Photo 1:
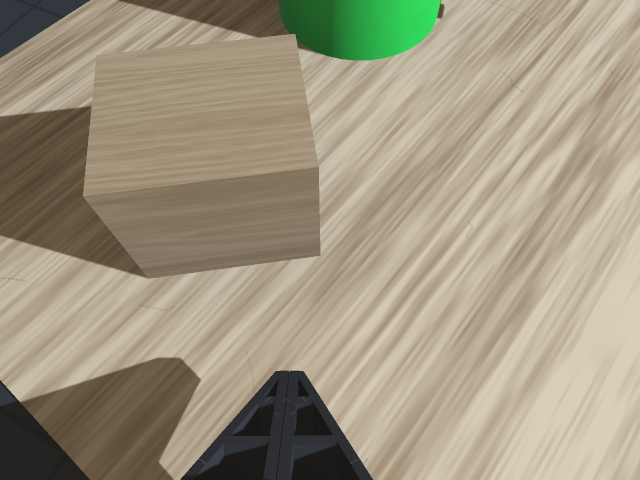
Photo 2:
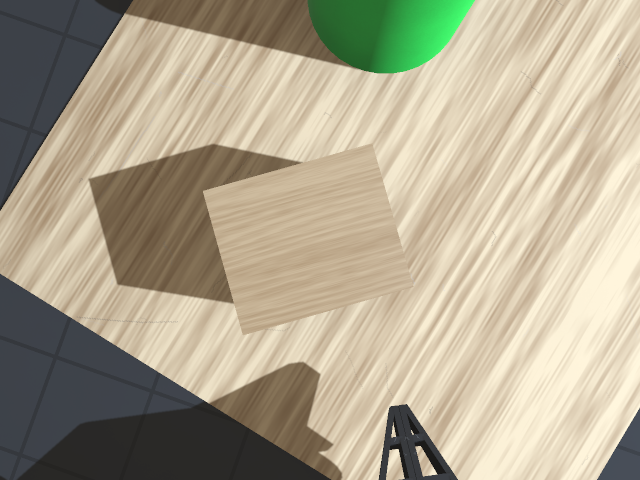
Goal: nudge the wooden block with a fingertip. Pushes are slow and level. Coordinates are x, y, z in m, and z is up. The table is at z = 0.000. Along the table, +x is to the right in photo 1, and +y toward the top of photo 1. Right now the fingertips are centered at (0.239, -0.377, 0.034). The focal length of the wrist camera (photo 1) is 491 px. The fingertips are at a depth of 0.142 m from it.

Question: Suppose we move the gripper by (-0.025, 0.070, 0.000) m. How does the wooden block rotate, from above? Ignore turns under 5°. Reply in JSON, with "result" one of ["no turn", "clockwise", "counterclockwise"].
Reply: {"result": "no turn"}
